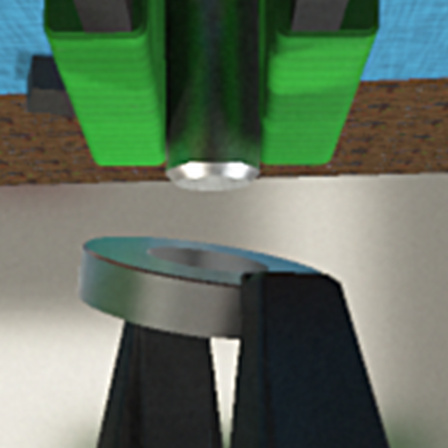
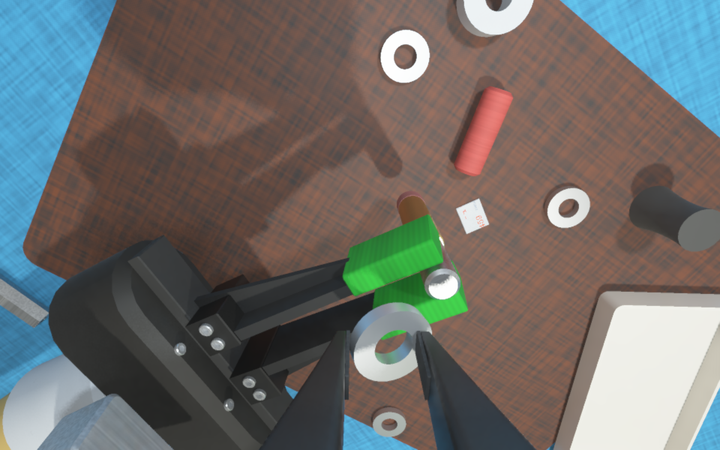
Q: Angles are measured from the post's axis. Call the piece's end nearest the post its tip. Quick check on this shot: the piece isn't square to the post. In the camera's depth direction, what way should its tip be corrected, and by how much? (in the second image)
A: Away from the camera, 6°

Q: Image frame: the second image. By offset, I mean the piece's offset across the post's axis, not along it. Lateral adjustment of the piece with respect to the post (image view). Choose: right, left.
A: Right

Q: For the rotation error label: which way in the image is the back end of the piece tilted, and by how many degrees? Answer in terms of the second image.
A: Right, 17°

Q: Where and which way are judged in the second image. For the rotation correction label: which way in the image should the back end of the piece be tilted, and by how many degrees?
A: Left, 17°

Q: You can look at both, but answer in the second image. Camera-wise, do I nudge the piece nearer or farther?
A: nearer
